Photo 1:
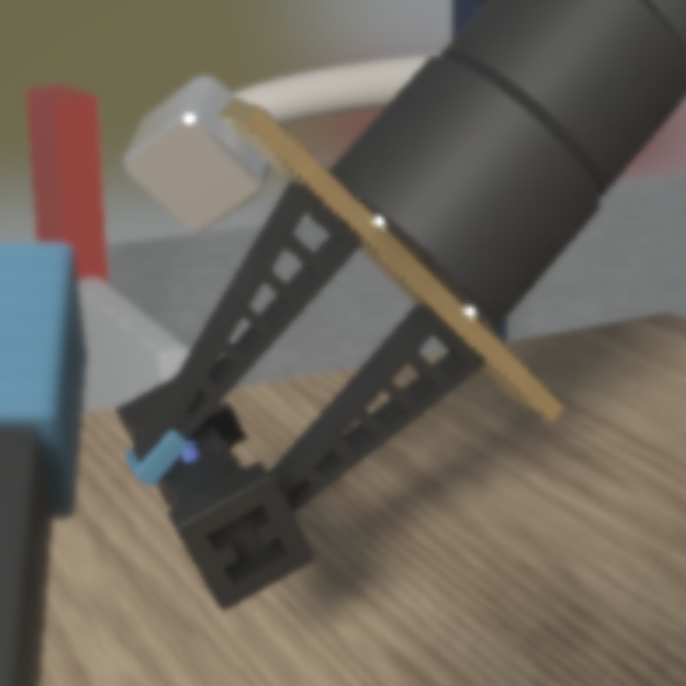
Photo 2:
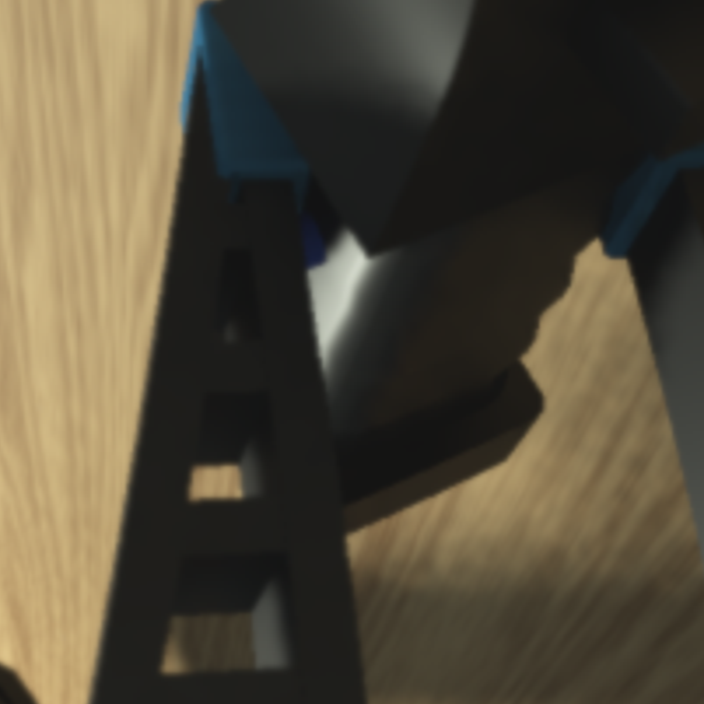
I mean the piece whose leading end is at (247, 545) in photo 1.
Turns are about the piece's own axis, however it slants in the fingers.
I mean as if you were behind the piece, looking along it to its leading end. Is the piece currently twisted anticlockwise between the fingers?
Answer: yes
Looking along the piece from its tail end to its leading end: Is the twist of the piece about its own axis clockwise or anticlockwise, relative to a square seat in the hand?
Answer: anticlockwise
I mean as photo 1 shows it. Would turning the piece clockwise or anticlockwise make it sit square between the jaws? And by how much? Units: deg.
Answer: anticlockwise, 21°
